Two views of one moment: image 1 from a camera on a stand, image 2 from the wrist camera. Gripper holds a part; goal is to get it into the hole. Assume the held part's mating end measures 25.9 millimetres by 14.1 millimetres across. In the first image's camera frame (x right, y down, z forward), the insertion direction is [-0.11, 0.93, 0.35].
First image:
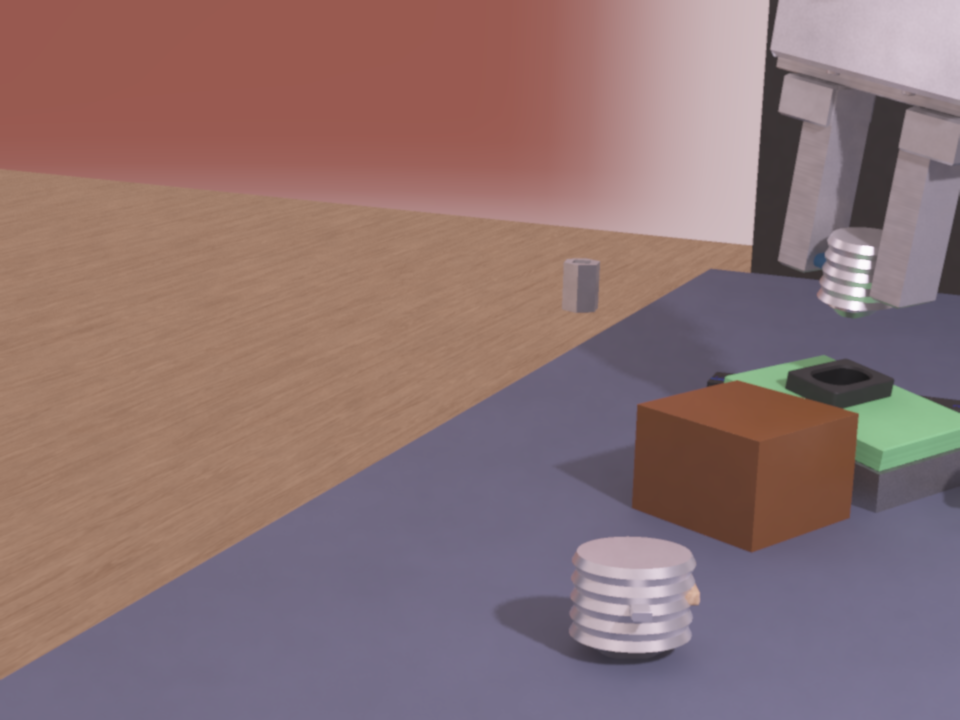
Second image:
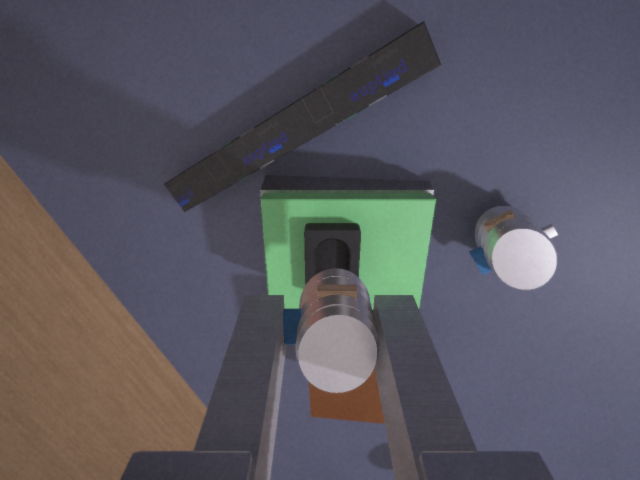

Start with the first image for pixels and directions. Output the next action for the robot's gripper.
It's lined up and straight, so slide it straight in.
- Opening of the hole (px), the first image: (841, 375)
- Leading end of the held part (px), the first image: (854, 313)
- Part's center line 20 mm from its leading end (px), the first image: (864, 264)
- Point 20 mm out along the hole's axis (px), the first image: (851, 327)
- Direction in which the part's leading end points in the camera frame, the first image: [-0.11, 0.93, 0.35]
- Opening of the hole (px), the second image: (332, 266)
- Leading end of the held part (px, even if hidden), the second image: (334, 299)
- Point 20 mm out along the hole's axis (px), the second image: (333, 291)
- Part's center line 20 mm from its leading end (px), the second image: (336, 333)
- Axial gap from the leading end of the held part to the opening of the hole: 26 mm
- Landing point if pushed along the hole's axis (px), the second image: (332, 266)
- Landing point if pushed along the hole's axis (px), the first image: (841, 375)
